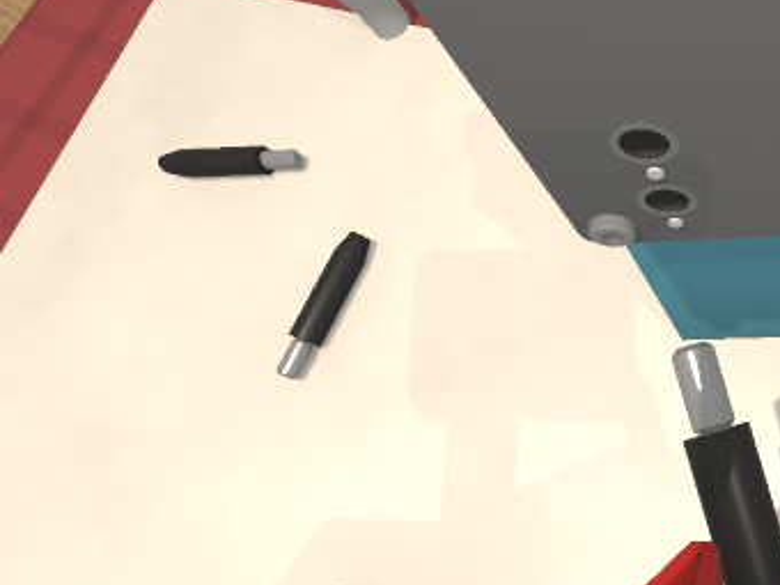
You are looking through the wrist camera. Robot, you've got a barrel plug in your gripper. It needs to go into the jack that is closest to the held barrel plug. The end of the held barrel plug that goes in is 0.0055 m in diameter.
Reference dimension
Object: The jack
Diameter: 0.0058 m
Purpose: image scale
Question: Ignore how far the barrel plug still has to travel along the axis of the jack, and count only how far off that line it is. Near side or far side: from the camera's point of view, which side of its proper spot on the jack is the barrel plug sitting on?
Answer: Far side
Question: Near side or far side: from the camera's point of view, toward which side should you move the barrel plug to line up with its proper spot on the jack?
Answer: Near side
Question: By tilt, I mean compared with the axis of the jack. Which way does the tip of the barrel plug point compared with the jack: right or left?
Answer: Left
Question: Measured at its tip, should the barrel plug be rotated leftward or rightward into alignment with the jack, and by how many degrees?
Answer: Rightward, 18°
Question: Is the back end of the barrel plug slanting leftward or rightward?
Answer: It slants rightward.
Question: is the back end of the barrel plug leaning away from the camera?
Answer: yes
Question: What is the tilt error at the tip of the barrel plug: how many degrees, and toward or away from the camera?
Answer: 11° toward the camera
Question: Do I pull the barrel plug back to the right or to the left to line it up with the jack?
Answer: left
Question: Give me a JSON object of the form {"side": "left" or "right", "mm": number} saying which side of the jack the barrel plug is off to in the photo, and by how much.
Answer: {"side": "right", "mm": 3.4}
